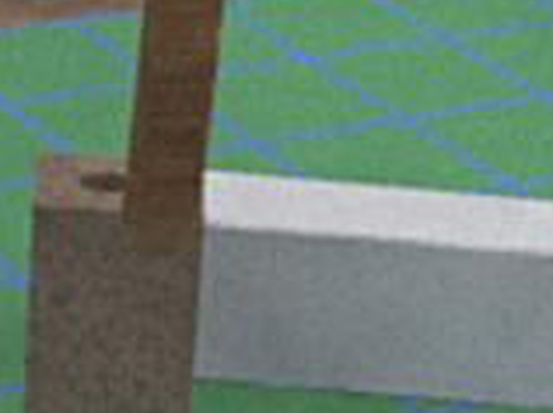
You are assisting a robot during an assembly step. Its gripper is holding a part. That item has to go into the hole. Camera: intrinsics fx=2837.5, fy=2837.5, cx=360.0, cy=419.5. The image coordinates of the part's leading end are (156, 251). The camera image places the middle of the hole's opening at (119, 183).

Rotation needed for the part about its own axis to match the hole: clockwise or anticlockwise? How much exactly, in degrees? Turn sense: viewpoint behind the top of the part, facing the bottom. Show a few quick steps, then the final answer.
Across its bottom, its midline runs from (133, 252) to (179, 251)
Matched to the hole, that would run from (133, 249) to (180, 254)
So it's rolled about 16° anticlockwise
Final answer: Clockwise, 16°
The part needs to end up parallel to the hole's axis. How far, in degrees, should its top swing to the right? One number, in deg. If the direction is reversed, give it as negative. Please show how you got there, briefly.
Bottom at (156, 251)
30 mm back along its center line: (182, 21)
If it were straight, that would be at (172, 23)
The difference has a component of 9.6 px to the right
At about 8.37 px/mm, that's 9.6 / 8.37 = 1.1 mm
Its top leans asin(1.1 / 30) = 2° that way, so its bottom points to the left
Final answer: -2
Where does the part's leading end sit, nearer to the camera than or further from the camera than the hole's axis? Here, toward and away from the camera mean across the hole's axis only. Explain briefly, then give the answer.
Bottom at (156, 251), hole at (119, 183)
Gap along the axis ≈ 1.7 mm
Pushed straight in, it lands at (155, 264)
Its miss has a component of 78.0 px nearer to the camera
Scale that way ≈ 3.17 px/mm
Offset = 78.0 / 3.17 = 24.6 mm
Final answer: Nearer
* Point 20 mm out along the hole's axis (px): (128, 40)
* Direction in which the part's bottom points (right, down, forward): [-0.13, 0.90, 0.42]
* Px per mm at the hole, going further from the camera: 3.0
